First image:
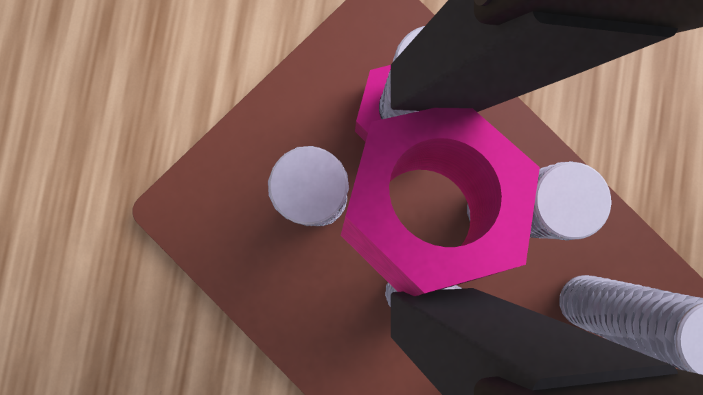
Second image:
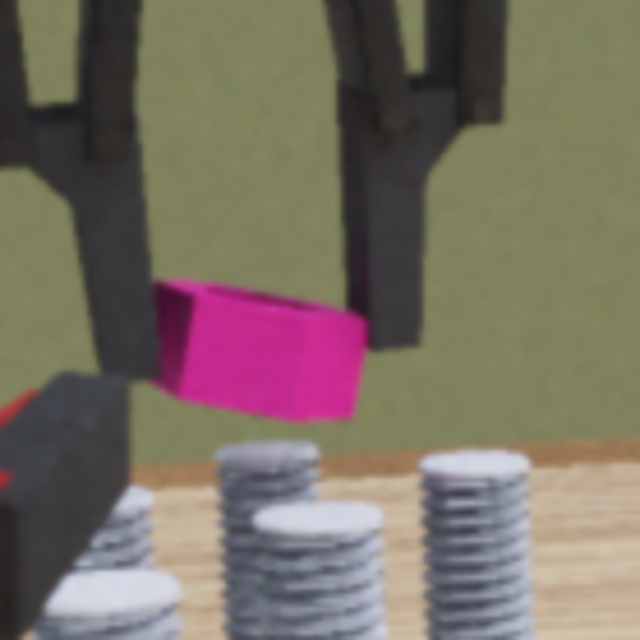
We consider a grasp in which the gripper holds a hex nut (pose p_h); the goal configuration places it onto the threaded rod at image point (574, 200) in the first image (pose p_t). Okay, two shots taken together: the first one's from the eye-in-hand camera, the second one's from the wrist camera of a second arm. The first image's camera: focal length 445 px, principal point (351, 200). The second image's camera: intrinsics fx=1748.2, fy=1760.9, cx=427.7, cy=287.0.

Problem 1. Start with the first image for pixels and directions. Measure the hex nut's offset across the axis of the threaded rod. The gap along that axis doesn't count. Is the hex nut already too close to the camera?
Yes
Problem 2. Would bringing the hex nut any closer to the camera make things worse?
Yes
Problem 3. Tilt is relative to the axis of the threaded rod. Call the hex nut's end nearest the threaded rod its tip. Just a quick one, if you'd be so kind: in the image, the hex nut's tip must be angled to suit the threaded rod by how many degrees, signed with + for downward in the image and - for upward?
-12°
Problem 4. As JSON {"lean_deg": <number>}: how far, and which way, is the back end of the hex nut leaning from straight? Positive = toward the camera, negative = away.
{"lean_deg": -5}
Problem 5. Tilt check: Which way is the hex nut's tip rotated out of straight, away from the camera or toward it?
The tip is rotated 5° toward the camera.
